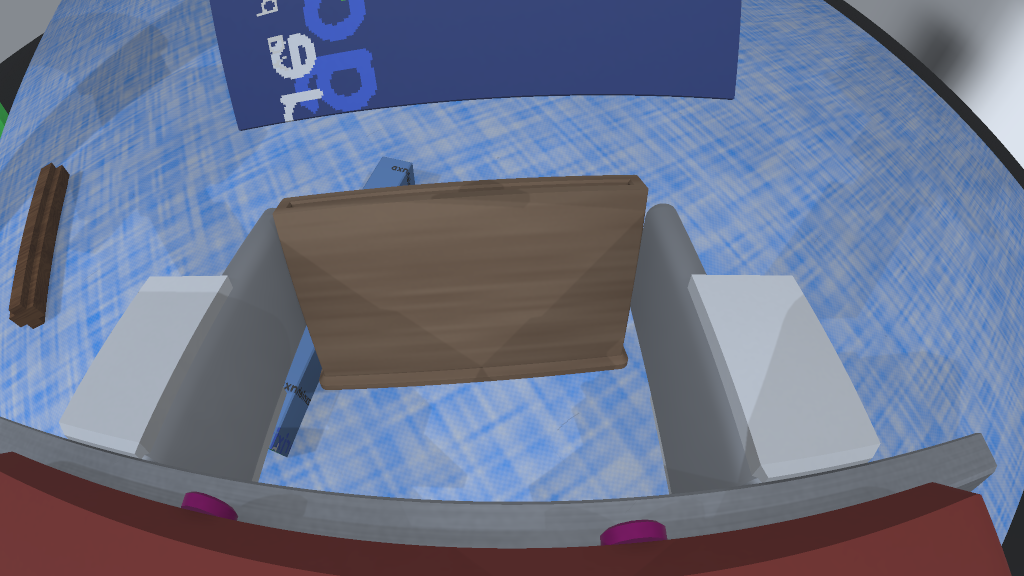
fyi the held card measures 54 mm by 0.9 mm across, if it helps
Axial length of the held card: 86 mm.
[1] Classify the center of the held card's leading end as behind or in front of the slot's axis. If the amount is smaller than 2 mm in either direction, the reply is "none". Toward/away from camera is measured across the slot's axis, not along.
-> in front
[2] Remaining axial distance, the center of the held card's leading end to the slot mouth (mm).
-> 18.8 mm
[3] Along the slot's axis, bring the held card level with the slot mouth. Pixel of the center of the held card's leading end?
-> [477, 257]
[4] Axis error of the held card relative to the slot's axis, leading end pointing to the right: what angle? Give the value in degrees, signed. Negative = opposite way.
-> +3.0
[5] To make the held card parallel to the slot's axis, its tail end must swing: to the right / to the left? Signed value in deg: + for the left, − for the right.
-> -3.0
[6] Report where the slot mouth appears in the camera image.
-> [458, 189]
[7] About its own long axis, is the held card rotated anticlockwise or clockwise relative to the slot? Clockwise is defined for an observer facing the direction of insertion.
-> clockwise
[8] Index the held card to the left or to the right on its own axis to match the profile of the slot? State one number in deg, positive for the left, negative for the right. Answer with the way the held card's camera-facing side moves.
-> -8.7
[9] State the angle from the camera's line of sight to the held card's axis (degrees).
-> 76.8
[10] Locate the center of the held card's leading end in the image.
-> [469, 99]
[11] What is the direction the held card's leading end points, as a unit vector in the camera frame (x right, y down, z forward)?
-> [0.06, 0.81, 0.59]
